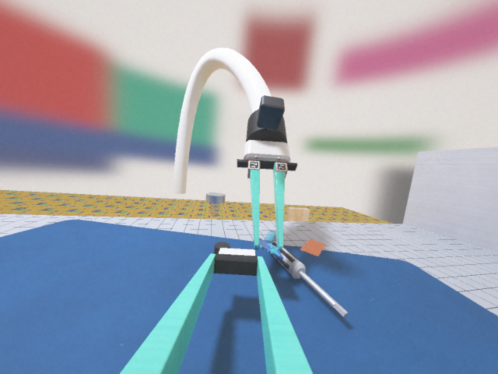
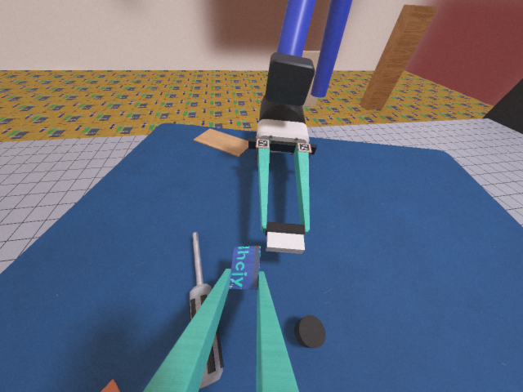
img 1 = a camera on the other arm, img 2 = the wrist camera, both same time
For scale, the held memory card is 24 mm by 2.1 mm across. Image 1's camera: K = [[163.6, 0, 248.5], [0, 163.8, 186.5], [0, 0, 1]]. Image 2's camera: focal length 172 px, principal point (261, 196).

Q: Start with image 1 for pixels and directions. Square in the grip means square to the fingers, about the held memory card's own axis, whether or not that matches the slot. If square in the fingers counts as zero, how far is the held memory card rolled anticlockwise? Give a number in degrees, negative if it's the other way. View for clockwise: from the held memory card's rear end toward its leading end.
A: +24

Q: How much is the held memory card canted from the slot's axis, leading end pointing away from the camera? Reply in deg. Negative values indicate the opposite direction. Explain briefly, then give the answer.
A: Leading end at (272, 253)
30 mm back along its center line: (267, 243)
If it were straight, that would be at (268, 241)
The difference has a component of 1.9 px further from the camera
At about 0.87 px/mm, that's 1.9 / 0.87 = 2.2 mm
Its rear end leans asin(2.2 / 30) = 4° that way, so its leading end points nearer to the camera
=> -4

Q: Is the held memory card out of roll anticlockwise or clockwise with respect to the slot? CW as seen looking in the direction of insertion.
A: anticlockwise

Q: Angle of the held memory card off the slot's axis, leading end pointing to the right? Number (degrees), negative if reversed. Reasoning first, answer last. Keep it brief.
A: Leading end at (272, 253)
30 mm back along its center line: (267, 243)
If it were straight, that would be at (268, 241)
The difference has a component of 0.6 px to the left
At about 0.88 px/mm, that's 0.6 / 0.88 = 0.7 mm
Its rear end leans asin(0.7 / 30) = 1° that way, so its leading end points to the right
=> +1
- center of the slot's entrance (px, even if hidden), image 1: (237, 254)
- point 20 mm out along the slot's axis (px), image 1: (238, 246)
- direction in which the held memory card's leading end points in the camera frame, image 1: [0.03, -0.04, -1.00]
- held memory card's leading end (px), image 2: (247, 246)
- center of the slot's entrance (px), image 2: (284, 250)
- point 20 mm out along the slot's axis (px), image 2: (285, 275)
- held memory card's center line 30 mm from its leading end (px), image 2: (243, 286)
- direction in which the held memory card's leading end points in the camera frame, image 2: [0.05, -0.85, 0.53]
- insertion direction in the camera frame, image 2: [0.06, -0.80, 0.59]
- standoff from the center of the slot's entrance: 0.5 mm
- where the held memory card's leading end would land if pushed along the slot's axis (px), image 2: (247, 246)
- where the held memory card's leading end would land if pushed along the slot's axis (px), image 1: (272, 253)
